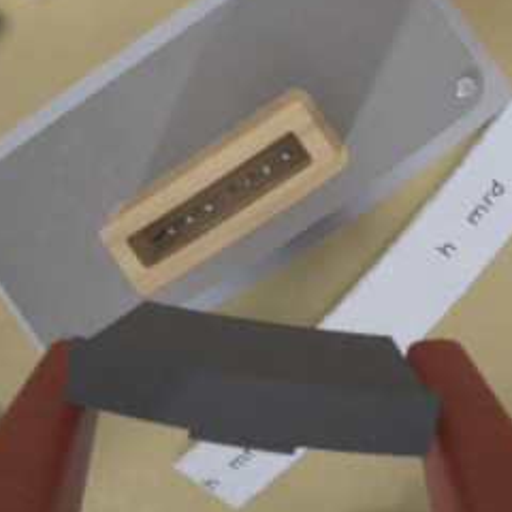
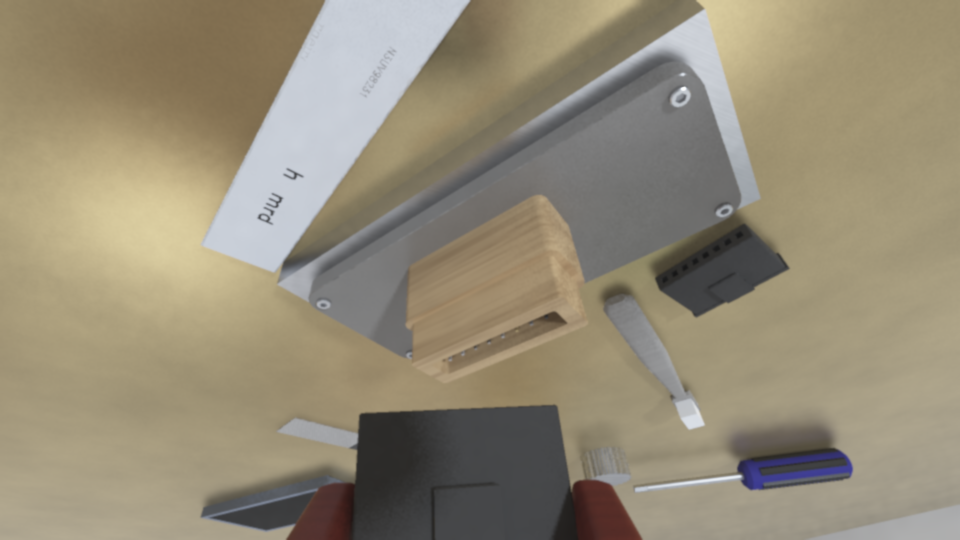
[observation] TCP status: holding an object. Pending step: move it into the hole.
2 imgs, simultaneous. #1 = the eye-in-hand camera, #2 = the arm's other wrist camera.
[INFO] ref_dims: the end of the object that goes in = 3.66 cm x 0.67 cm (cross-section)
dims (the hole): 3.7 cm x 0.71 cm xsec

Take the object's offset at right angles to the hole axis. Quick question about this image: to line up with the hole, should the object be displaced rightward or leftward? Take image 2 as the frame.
It should be displaced rightward.

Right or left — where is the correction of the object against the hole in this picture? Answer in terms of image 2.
Right

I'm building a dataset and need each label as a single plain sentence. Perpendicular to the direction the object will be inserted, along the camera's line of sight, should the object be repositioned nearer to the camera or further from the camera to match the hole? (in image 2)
It should be repositioned further from the camera.

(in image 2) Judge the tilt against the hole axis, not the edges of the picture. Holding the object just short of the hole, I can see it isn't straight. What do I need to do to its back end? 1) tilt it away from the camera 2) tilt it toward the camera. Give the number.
2

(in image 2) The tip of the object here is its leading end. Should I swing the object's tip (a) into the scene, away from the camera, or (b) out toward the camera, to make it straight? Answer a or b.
a

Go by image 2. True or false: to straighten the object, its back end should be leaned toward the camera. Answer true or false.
true
